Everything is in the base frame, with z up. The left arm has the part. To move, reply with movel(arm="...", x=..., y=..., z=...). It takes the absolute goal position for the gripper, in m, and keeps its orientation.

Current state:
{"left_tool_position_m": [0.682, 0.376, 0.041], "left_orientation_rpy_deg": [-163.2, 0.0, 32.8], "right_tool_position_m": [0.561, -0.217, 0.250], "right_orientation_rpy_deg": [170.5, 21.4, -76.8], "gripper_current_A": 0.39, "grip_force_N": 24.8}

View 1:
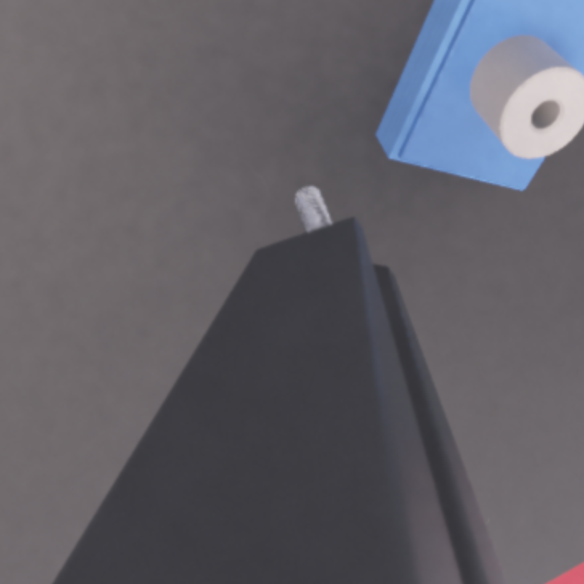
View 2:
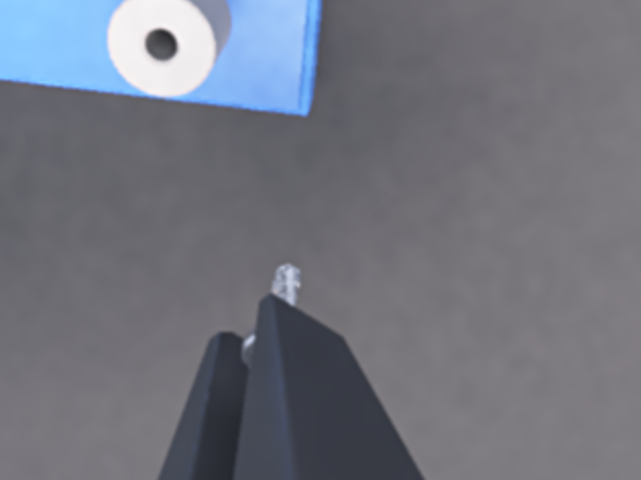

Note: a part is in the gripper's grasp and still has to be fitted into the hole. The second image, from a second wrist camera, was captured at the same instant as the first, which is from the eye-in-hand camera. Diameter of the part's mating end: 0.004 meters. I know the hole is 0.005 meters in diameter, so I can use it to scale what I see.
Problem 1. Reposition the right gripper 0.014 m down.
movel(arm="right", x=0.561, y=-0.217, z=0.236)
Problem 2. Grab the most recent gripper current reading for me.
0.39 A
